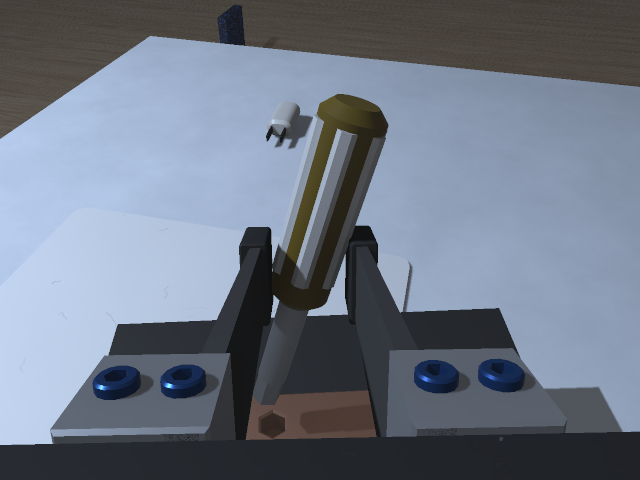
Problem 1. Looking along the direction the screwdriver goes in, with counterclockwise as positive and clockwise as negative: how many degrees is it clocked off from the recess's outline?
-22°
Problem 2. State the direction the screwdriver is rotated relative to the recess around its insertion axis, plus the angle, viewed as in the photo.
clockwise, 22°
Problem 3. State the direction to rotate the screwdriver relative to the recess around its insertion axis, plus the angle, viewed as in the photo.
counterclockwise, 22°
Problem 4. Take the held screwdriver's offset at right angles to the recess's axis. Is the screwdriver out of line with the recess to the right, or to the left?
left
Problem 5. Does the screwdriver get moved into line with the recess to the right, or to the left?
right
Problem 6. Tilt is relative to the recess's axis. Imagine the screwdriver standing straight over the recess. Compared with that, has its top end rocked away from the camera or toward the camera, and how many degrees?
Away from the camera, 8 degrees.
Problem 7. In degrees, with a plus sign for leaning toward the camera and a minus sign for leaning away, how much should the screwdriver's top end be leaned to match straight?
+8°
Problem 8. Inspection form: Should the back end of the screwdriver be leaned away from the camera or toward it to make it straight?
The back end should be leaned 8° toward the camera.
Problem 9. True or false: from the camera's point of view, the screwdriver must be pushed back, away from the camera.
False
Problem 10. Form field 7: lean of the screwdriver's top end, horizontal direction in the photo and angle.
Right, 17°
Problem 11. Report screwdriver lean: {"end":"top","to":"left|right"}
{"end":"top","to":"right"}
